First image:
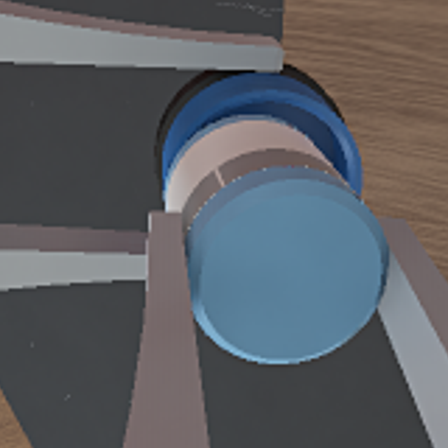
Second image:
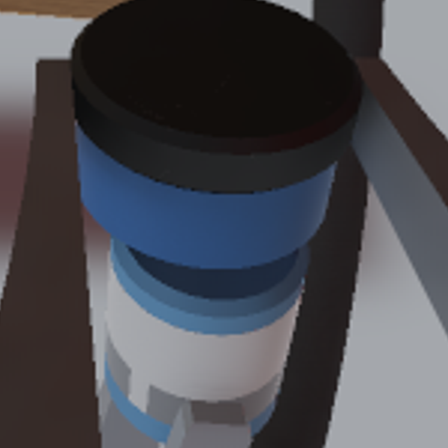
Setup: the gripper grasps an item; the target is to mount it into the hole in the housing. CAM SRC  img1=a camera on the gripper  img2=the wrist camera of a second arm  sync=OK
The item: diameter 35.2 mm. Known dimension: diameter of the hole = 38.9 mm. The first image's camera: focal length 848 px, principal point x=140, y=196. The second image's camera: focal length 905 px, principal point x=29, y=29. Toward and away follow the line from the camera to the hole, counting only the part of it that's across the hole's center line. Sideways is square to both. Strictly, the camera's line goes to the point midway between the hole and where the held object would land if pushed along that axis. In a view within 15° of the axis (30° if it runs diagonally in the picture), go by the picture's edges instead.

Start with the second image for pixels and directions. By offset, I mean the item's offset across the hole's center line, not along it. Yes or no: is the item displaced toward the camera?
Yes
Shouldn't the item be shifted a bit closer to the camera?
No
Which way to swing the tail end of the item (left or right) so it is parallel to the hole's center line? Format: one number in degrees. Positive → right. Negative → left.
0
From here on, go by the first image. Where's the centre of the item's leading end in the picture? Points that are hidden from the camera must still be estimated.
x=244, y=190
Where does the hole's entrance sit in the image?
x=263, y=186
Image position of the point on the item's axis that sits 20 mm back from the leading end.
x=263, y=227
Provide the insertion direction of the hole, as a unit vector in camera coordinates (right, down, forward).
[-0.02, -0.37, 0.93]
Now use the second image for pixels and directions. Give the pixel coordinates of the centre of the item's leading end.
x=209, y=229
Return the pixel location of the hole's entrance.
x=198, y=176
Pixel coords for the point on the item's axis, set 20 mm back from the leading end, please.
x=199, y=303
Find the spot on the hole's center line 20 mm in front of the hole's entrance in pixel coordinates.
x=188, y=256
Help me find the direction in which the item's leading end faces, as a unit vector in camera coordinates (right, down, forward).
[-0.01, -0.83, -0.56]
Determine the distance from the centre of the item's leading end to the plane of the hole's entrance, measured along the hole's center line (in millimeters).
7.6
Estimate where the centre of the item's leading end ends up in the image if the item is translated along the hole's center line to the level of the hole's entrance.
x=214, y=198
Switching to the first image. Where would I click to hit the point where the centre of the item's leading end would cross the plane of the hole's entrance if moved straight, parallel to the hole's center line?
x=239, y=178
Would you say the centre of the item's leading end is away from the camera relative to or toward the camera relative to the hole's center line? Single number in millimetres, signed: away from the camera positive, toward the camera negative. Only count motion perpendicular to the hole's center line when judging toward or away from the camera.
-4.0
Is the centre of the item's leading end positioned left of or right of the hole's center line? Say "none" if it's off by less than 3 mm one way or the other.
left
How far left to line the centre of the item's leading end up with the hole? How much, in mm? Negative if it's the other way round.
-4.3
